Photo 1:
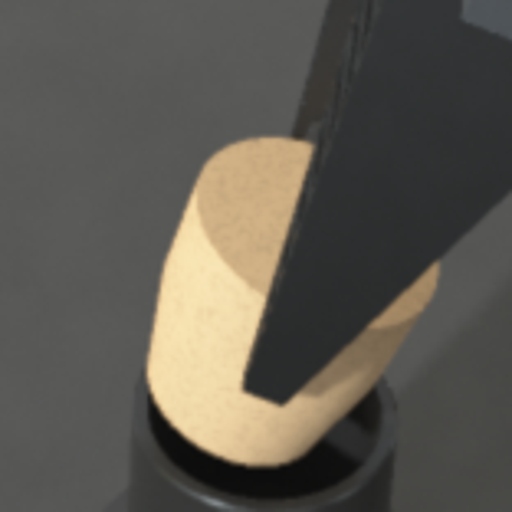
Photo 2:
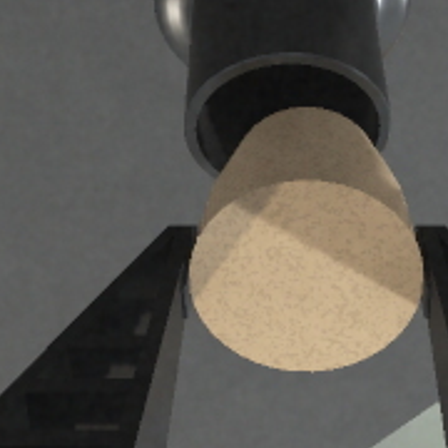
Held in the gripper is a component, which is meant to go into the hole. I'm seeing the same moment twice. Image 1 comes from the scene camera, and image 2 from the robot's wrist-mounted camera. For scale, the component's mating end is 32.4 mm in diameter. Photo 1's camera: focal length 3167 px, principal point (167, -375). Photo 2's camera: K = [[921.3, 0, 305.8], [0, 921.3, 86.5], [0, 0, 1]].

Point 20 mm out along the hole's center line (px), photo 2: (291, 220)
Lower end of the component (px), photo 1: (235, 392)
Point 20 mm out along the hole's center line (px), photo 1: (271, 304)
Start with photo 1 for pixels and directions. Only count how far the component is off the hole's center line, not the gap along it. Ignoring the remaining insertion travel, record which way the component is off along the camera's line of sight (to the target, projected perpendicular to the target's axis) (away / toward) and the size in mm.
Toward, 2.6 mm
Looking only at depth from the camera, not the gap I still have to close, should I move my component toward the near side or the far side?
Toward the far side.
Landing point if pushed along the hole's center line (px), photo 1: (233, 422)
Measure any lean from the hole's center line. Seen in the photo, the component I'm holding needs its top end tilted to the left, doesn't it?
Yes
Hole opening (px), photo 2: (288, 132)
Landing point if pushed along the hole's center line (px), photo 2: (304, 147)
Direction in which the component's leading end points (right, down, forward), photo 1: [-0.34, 0.80, 0.50]
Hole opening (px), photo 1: (264, 410)
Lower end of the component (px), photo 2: (306, 171)
